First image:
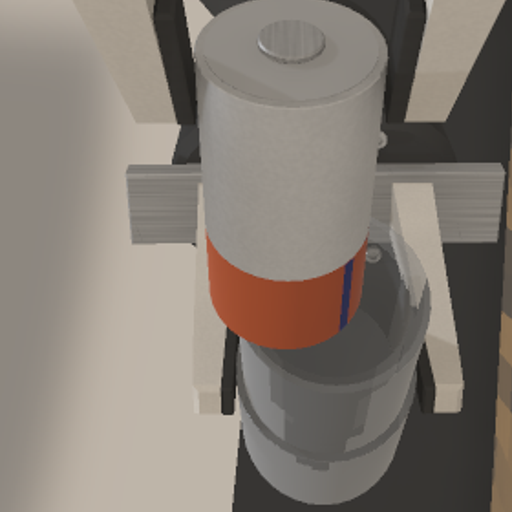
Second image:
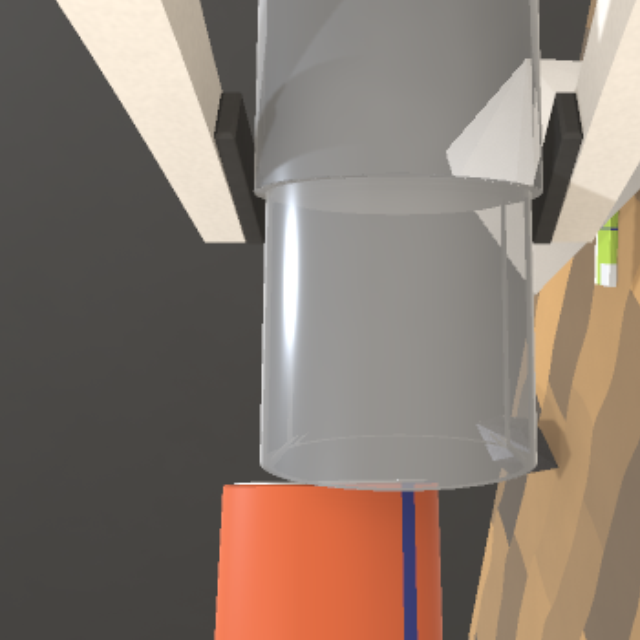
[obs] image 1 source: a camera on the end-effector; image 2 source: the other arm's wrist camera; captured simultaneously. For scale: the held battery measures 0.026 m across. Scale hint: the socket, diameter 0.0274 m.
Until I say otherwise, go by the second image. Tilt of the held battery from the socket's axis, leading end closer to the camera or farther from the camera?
farther

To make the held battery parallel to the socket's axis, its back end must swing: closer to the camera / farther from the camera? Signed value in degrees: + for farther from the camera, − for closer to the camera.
12

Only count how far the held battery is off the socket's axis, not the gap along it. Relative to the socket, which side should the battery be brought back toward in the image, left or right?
Right

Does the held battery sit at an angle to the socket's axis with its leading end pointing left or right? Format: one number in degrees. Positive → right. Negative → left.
0
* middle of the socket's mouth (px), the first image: (332, 293)
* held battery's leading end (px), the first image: (285, 283)
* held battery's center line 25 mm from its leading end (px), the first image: (288, 178)
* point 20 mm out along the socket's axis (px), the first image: (338, 235)
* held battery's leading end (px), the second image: (331, 481)
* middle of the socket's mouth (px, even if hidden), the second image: (398, 458)
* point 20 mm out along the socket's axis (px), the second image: (398, 630)
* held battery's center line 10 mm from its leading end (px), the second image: (330, 571)
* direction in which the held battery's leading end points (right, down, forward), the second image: [-0.02, -0.94, 0.34]
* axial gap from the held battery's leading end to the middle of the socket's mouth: 2.6 mm
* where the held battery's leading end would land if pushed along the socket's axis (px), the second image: (331, 458)
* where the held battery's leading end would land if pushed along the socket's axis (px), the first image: (285, 290)
